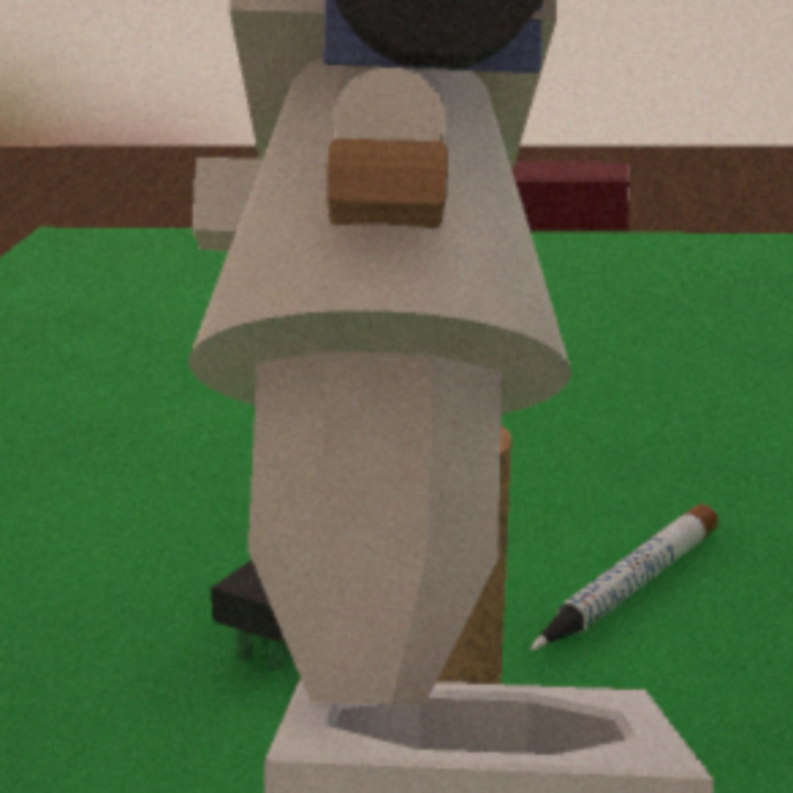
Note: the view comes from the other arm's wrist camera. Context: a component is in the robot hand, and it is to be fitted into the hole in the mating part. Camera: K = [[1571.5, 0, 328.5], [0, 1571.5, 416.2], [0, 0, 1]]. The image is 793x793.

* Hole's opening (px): [479, 718]
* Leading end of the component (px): [367, 702]
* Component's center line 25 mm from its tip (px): [378, 385]
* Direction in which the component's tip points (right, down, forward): [-0.04, 0.99, -0.16]

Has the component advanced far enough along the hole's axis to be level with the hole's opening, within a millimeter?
Yes
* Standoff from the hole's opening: 1 mm
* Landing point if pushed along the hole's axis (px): [366, 714]

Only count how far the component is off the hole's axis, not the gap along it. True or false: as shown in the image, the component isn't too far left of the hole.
False

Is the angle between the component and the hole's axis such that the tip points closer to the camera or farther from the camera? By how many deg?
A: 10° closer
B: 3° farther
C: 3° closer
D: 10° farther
A

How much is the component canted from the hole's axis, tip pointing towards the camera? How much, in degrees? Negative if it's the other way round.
10
